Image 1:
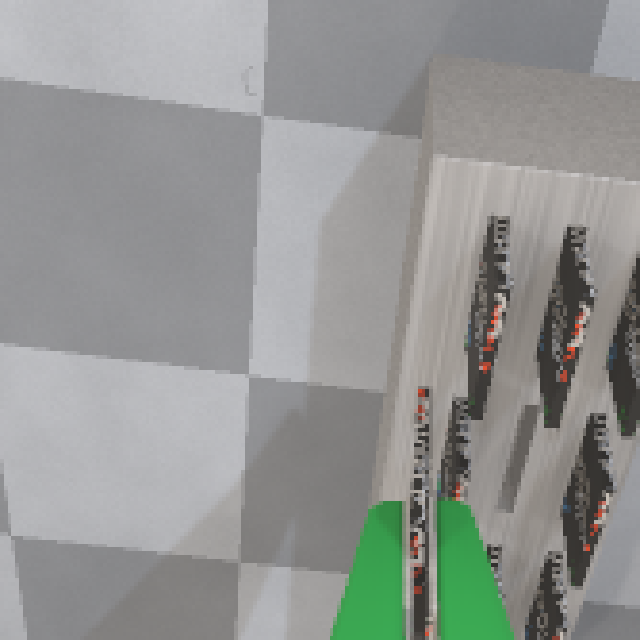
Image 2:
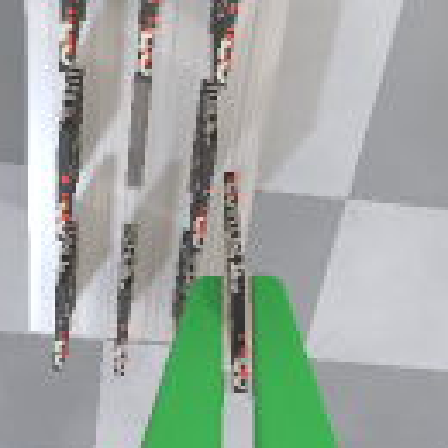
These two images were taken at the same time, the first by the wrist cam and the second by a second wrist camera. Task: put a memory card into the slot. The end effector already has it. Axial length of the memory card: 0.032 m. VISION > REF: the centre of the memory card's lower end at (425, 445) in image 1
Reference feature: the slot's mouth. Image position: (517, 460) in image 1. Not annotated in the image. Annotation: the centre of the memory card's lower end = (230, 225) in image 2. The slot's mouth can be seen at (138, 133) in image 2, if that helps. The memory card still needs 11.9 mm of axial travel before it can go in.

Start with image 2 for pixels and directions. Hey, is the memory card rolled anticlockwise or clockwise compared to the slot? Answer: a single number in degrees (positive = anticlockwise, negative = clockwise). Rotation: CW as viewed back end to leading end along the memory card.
9

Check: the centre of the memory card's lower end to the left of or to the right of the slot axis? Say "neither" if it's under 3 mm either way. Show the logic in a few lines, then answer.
Leading end at (230, 225), slot at (138, 133)
Gap along the axis ≈ 11.9 mm
Pushed straight in, it lands at (228, 187)
Its miss has a component of 91.5 px to the right
Scale that way ≈ 5.21 px/mm
Offset = 91.5 / 5.21 = 17.6 mm
Answer: Right

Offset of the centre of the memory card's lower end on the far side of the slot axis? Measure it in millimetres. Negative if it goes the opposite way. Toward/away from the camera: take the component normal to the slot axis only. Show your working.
Image 2: leading end at (230, 225), slot at (138, 133)
Image 1: leading end at (425, 445), slot at (517, 460)
Let g be the gap along the axis, d the offset away from image 2's camera, and s the offset to the right in image 2
s ≈ 17.6 mm
In image 2 it looks 15.3 mm out along the axis: 0.55 g + 0.83 d - 0.07 s = 15.3
In image 1 it looks -4.0 mm out along the axis: 0.63 g - 0.76 d - 0.13 s = -4.0
Solving: g = 11.8 mm, d = 12.1 mm
Answer: 12.1

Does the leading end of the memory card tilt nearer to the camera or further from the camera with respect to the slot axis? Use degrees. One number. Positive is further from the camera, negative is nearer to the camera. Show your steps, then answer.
If it were straight, the memory card would be seen about 38° from end-on
It's seen about 38° from end-on
Its back end leans 38 - 38 = 0°
Answer: 0

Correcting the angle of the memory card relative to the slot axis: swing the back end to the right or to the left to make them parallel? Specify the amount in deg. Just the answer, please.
Left, 1°

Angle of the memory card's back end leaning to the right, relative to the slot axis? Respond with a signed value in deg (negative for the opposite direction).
1
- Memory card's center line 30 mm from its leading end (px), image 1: (419, 570)
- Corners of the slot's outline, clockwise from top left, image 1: (522, 404), (540, 406), (512, 512), (495, 510)
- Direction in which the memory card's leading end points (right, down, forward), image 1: [0.05, -0.71, 0.71]
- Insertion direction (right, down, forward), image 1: [0.03, -0.71, 0.71]
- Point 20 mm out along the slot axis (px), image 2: (133, 197)
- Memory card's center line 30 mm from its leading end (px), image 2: (238, 336)
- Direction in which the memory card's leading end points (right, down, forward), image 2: [-0.03, -0.71, 0.71]
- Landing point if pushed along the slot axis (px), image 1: (425, 403)

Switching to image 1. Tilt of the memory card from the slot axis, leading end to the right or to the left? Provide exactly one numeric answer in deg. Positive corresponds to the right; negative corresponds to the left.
1

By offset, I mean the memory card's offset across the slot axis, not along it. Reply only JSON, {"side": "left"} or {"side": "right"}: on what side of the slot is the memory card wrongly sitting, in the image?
{"side": "left"}

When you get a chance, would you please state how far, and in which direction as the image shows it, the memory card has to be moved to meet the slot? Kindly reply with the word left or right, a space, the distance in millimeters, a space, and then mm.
right 16.1 mm
